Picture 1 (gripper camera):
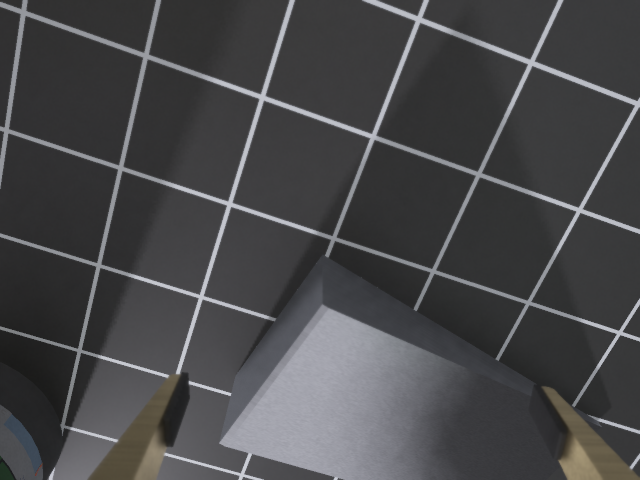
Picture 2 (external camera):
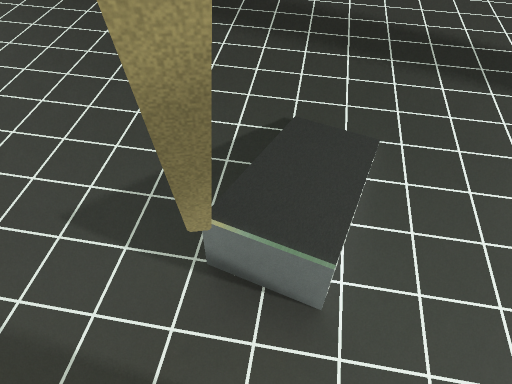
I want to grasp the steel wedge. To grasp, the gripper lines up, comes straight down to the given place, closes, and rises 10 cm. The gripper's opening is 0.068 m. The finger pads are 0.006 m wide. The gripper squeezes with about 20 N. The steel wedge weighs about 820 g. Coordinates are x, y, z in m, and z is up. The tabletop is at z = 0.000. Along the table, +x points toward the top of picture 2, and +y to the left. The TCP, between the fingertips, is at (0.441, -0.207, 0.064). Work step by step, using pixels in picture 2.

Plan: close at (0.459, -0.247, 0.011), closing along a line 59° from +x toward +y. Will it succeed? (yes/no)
Open fingertips: (235, 176) and (366, 235)
Their height above the table: 0.011 m
Way in: clear.
The fingers overlap it by 0.013 m from their tips.
Width at the pads: 0.053 m
Once gripped, the pads press on it about 5° from head-on.
Weight: about 820 g
Center of mass: (296, 202), 0.002 m horizontally from the middle of where it's gripped
The pads can hold that.
Answer: yes
